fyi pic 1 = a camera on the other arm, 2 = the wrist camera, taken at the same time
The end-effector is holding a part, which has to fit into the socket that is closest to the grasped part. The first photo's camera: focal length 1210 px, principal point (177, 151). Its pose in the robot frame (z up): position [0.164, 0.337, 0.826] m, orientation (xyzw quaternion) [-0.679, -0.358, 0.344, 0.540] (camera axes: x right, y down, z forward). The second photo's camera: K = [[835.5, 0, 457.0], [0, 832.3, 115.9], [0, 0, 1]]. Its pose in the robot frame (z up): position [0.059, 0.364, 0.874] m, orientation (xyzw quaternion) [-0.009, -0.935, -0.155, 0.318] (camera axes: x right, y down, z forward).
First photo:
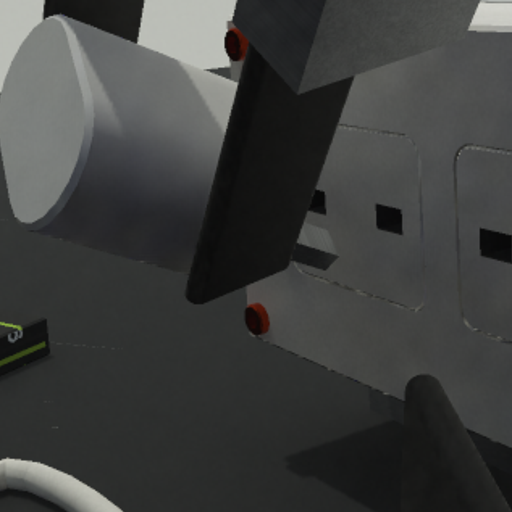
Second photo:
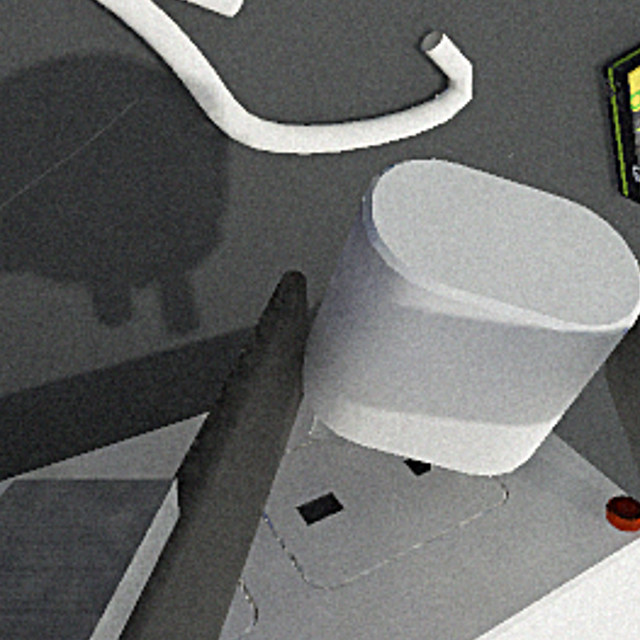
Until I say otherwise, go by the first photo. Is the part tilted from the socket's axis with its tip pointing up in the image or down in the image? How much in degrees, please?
24° down
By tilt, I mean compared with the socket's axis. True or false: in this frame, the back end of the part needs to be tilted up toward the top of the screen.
False
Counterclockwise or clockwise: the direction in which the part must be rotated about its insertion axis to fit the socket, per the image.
counterclockwise
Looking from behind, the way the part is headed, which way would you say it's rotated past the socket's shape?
Clockwise.
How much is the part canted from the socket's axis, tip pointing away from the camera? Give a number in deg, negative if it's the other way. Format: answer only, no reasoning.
+7
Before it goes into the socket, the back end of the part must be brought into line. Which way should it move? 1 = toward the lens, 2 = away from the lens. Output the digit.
2
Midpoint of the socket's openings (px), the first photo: (350, 209)
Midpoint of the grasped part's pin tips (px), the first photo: (310, 207)
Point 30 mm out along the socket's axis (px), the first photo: (214, 241)
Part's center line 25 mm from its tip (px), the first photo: (200, 171)
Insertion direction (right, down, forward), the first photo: [0.86, -0.16, 0.49]
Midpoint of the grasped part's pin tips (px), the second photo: (388, 449)
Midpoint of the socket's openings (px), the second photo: (375, 484)
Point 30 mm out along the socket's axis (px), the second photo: (384, 338)
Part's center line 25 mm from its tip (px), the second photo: (434, 370)
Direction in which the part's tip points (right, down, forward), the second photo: [-0.33, 0.74, 0.59]
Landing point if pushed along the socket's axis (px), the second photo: (386, 487)
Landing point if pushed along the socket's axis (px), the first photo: (345, 199)
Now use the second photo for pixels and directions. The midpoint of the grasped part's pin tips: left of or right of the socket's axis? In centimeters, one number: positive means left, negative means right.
-0.20
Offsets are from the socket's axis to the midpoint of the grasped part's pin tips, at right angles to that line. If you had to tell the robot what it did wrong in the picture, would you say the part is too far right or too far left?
I'd say it's too far right.
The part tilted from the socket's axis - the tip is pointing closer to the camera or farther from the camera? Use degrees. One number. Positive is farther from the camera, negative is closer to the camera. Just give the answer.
+21
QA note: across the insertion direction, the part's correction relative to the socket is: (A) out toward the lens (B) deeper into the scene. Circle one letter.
B
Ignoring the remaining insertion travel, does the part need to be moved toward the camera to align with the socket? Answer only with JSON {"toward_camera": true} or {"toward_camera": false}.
{"toward_camera": false}
